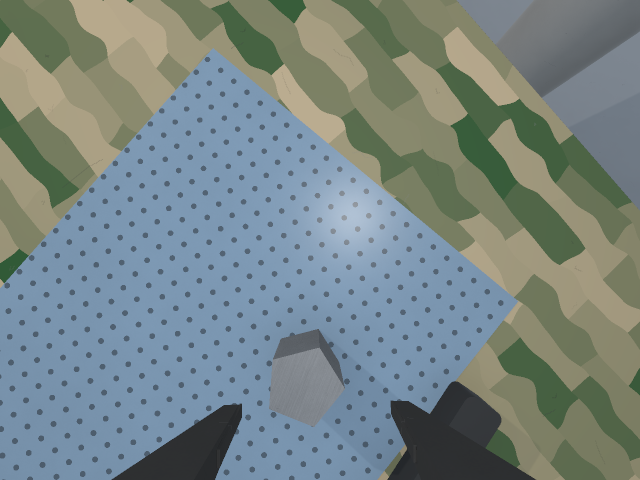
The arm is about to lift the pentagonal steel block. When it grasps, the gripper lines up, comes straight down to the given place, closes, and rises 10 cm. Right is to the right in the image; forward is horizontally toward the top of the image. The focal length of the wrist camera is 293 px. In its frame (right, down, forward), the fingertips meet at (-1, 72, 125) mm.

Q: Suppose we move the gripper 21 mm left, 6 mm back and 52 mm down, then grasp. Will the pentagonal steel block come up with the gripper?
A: No

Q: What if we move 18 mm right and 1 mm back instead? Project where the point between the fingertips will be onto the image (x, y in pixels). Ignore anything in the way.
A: (358, 410)

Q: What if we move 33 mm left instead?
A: (237, 409)

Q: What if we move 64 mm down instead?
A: (316, 355)

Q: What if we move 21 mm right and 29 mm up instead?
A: (382, 454)
